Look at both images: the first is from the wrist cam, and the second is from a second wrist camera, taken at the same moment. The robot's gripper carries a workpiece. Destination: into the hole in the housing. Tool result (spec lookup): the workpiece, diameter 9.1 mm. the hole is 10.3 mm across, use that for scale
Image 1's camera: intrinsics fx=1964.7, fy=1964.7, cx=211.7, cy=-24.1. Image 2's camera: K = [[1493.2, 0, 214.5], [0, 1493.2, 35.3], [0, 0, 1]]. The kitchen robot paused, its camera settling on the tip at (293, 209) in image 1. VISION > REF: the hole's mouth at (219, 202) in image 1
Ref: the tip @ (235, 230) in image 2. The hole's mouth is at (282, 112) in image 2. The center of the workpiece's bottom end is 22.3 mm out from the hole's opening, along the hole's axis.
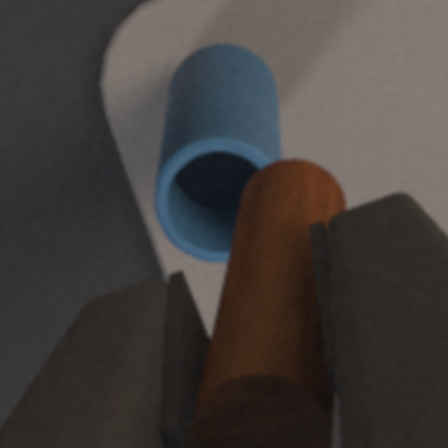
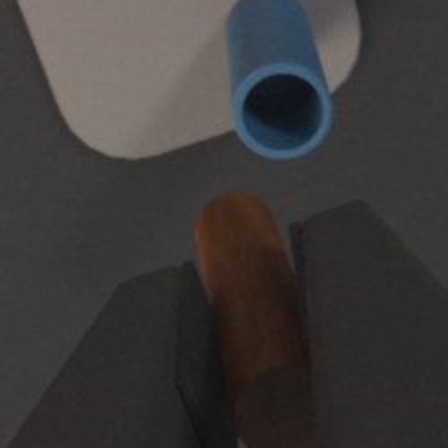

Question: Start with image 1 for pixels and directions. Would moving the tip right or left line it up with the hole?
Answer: left
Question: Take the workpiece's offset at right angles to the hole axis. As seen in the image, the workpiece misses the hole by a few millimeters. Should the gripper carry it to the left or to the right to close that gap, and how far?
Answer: To the left, 6.7 mm
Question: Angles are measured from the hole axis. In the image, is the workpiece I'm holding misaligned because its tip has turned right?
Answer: Yes
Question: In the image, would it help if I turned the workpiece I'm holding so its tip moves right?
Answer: No
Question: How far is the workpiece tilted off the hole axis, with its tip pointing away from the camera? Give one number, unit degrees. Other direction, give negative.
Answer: -2
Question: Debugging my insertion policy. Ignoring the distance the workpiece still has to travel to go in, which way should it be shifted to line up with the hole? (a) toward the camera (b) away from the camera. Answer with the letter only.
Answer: b
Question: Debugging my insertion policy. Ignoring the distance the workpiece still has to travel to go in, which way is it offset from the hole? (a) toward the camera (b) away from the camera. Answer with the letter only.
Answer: a
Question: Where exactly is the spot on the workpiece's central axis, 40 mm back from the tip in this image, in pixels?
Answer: (264, 417)
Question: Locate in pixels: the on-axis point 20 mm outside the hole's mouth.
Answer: (217, 272)
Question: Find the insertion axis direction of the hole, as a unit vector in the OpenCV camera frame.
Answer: [0.01, -0.19, 0.98]
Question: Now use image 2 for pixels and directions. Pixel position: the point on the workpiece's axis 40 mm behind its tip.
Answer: (282, 396)
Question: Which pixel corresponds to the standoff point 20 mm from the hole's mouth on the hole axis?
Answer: (292, 168)
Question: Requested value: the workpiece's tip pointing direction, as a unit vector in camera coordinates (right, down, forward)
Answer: [-0.09, -0.23, 0.97]
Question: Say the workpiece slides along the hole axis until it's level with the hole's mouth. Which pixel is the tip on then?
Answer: (230, 161)
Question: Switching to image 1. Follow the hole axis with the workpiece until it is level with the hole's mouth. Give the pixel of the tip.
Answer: (287, 137)
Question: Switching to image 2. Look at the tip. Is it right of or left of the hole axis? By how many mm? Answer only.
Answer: left, 7.3 mm
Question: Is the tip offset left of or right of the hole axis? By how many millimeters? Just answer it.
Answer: left, 7.3 mm
